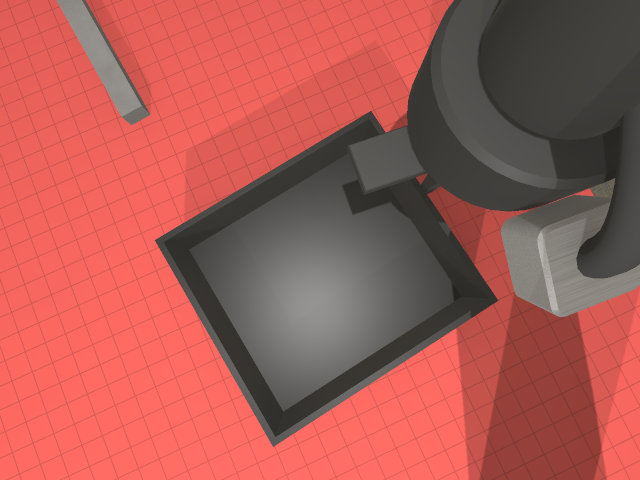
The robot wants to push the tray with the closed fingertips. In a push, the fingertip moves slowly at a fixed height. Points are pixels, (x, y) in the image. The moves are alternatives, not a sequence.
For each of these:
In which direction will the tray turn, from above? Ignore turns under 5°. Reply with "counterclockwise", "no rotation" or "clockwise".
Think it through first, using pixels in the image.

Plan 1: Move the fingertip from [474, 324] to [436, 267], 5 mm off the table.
Center of mass: [324, 272]
Looking along the push, its line passes 72 mm right of the center of mass.
Pushing on the right turns it counterclockwise.
Answer: counterclockwise

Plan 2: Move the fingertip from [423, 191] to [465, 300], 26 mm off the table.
Center of mass: [324, 272]
Looking along the push, its line passes 83 mm left of the center of mass.
Pushing on the left turns it clockwise.
Answer: clockwise
